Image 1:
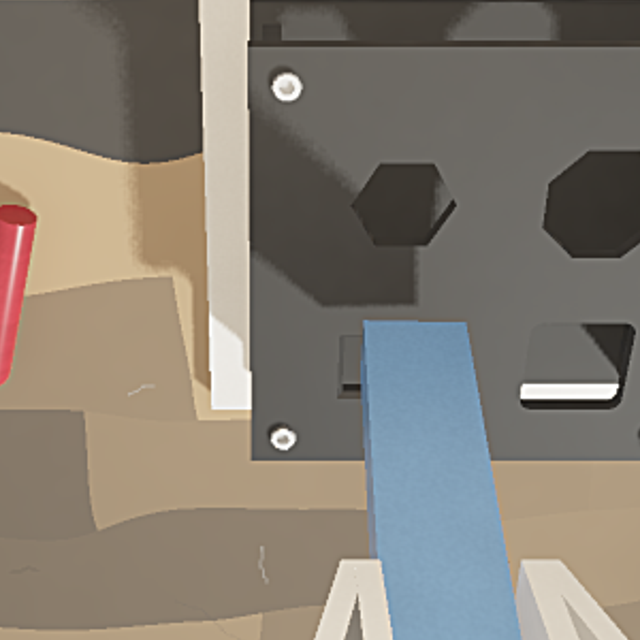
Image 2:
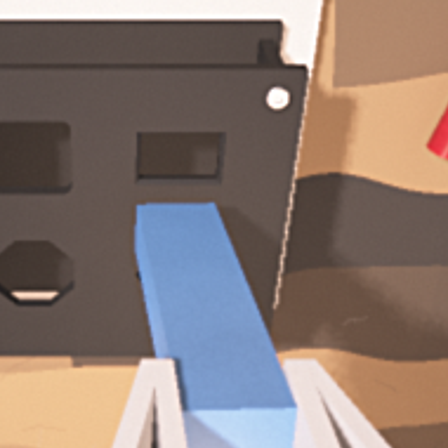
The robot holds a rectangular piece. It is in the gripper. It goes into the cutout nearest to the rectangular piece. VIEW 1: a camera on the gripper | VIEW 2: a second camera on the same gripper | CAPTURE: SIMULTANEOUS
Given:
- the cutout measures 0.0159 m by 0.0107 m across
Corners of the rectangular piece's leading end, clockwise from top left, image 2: (136, 204), (214, 203), (211, 248), (135, 249)
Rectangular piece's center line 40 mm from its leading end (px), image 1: (435, 560)
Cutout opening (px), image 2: (180, 158)
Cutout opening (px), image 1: (392, 367)
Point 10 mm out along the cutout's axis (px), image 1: (398, 403)
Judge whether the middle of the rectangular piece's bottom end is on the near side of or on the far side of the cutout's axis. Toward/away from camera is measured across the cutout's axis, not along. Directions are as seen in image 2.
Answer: Far side
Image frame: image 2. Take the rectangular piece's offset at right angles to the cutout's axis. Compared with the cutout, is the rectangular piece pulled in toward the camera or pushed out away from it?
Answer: Pushed out
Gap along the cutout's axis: 9.2 mm
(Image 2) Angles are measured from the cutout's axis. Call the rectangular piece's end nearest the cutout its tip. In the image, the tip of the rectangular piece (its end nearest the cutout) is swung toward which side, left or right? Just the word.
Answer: left
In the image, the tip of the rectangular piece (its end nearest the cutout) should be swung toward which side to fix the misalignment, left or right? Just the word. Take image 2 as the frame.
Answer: right
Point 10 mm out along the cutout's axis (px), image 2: (185, 185)
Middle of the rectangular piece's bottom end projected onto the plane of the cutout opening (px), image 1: (405, 315)
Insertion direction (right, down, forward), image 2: [0.00, -0.51, 0.86]
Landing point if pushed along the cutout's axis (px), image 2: (170, 200)
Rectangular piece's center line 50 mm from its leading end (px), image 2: (223, 391)
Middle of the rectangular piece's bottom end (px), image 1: (412, 346)
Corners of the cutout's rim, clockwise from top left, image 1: (344, 339), (443, 339), (438, 394), (342, 394)
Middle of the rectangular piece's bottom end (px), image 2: (174, 226)
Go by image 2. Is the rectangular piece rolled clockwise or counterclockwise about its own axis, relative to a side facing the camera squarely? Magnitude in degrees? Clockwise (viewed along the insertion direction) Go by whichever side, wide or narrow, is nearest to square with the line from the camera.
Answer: Clockwise, 17 degrees
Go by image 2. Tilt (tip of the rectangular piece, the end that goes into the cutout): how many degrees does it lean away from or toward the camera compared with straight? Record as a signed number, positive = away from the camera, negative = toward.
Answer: 7°
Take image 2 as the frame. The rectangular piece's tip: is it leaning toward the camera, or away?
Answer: away
